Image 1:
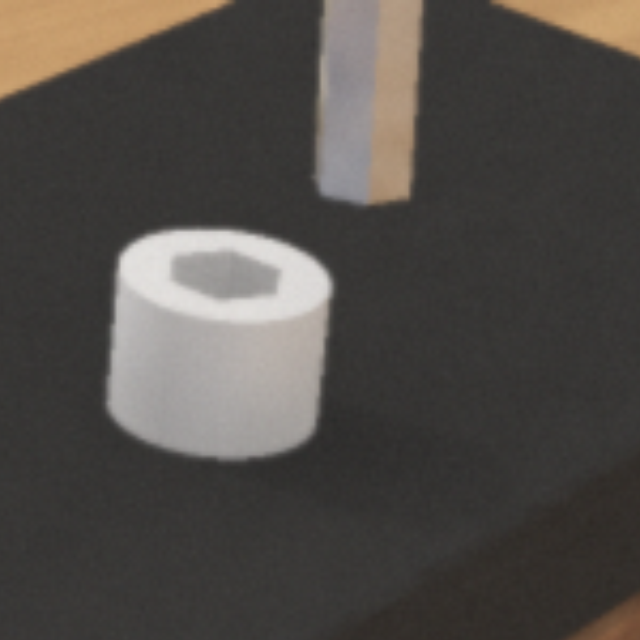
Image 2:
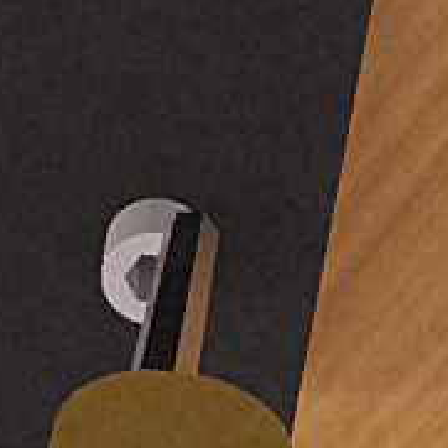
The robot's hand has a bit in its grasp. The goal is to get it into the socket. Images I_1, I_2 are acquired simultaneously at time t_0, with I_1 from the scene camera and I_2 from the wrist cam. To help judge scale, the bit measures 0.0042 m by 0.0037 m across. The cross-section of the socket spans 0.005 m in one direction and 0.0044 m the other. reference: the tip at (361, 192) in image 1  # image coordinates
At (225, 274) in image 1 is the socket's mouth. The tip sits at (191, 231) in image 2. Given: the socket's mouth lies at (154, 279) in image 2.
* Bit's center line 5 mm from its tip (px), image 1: (368, 75)
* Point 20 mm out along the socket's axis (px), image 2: (146, 425)
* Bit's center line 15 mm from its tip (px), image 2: (173, 325)
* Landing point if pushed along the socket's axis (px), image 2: (191, 216)
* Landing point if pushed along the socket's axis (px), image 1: (355, 251)
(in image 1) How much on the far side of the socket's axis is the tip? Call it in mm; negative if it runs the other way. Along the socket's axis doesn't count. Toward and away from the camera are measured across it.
3.8
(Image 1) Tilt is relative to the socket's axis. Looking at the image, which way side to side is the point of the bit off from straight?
Right
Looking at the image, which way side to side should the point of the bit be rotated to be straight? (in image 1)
Left
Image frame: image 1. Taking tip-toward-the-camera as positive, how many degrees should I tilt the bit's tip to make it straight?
-4.5 degrees
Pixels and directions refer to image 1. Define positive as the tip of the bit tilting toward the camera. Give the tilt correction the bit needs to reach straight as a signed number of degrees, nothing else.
-4.5
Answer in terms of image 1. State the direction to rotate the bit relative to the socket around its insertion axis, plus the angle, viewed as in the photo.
clockwise, 10.6°
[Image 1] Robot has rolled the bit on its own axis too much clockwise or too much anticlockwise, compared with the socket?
anticlockwise
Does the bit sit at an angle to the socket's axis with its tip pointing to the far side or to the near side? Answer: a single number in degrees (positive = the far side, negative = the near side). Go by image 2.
2.7
